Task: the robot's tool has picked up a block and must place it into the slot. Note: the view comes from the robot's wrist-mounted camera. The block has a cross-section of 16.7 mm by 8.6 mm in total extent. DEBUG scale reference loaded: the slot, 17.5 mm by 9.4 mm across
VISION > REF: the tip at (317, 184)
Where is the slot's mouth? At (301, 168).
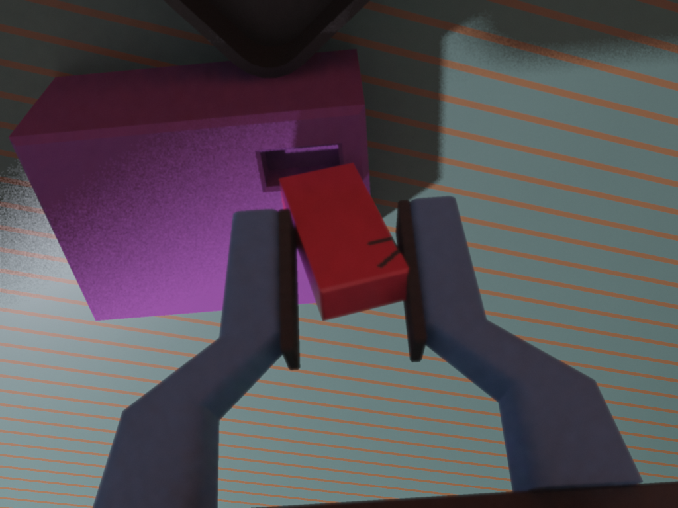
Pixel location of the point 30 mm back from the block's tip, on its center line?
(357, 277)

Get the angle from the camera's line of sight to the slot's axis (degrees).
32°

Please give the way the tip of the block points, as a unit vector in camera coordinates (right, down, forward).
[-0.27, -0.65, 0.71]

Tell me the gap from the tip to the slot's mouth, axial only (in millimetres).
4.3 mm

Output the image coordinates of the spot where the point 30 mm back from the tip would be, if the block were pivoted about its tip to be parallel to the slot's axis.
(318, 273)

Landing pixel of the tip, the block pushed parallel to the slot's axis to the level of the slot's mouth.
(317, 174)

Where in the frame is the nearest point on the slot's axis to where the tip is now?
(301, 178)

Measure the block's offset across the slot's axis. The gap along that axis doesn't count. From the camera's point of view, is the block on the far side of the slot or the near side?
The far side

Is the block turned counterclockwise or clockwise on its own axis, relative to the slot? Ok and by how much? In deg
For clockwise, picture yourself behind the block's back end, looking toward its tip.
Clockwise, 1°

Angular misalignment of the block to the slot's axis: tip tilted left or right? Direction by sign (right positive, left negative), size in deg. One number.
-14

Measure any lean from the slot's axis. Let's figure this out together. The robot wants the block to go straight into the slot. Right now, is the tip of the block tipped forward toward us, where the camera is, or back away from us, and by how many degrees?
Forward toward us, 3 degrees.

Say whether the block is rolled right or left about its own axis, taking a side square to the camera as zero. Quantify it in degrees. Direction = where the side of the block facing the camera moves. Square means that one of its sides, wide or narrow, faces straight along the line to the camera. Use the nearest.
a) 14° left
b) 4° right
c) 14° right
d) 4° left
c
